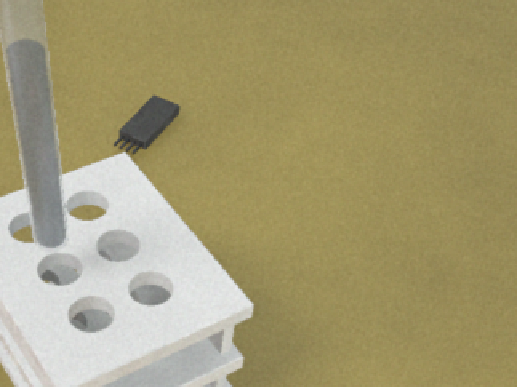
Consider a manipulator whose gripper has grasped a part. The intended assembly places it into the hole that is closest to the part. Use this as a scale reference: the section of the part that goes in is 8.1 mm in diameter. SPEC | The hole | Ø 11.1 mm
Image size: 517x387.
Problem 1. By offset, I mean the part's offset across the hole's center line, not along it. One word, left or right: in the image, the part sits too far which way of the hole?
left

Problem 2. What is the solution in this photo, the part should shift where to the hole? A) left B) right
B
